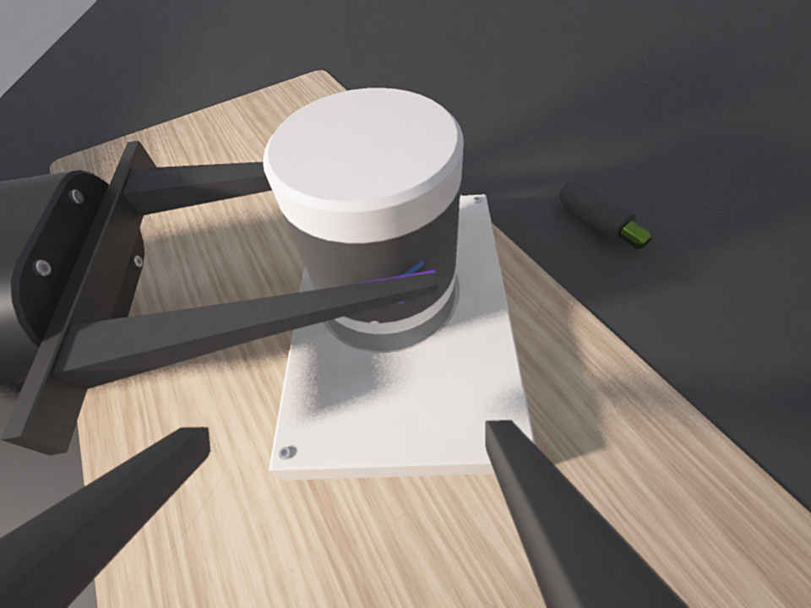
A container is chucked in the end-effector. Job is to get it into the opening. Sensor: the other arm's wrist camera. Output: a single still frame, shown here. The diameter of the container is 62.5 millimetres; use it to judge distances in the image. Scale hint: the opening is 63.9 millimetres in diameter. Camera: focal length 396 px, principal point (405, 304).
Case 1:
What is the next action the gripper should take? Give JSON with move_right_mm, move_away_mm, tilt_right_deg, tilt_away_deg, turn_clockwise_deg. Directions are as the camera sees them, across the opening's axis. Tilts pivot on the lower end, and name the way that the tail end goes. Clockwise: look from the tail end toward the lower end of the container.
{"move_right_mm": -0.1, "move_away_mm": 0.0, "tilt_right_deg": 0, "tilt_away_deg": 0, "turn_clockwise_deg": 0}
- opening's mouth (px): (387, 289)
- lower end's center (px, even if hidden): (385, 276)
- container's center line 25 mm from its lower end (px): (379, 237)
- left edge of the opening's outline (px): (320, 300)
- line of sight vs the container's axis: 39 deg
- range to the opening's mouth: 18.8 cm
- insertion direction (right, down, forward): [0.07, 0.57, 0.82]
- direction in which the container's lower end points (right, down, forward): [0.06, 0.56, 0.82]
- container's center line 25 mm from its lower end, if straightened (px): (379, 237)
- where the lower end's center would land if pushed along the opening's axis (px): (387, 289)
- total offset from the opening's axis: 0.1 mm
